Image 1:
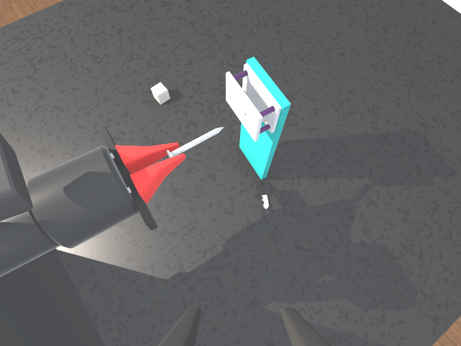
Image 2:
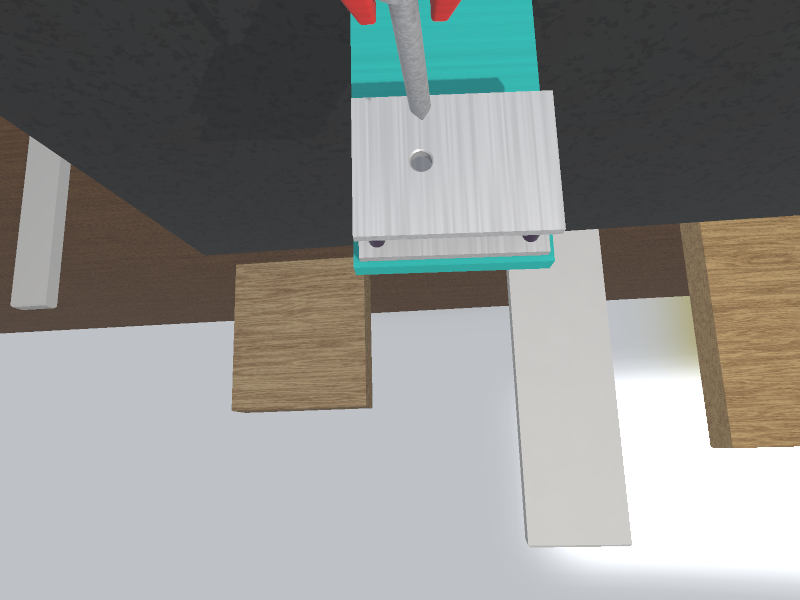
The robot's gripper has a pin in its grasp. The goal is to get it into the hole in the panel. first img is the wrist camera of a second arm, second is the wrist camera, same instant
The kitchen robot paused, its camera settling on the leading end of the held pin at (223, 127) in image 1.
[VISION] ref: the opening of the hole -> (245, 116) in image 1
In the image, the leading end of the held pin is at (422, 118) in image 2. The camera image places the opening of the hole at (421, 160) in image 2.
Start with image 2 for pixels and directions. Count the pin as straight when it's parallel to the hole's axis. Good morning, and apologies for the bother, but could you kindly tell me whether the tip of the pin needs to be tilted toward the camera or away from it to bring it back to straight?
Toward

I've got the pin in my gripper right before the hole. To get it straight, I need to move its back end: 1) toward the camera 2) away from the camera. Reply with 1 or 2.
2

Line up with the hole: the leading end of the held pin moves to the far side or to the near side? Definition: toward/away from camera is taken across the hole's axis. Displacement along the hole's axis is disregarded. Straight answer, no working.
Far side

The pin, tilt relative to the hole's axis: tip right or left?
Right
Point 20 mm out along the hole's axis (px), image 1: (227, 125)
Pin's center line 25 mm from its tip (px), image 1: (200, 139)
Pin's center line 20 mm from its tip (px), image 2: (415, 79)
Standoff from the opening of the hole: 24.1 mm
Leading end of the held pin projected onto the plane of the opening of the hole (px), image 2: (421, 162)
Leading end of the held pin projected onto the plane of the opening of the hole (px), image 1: (245, 116)
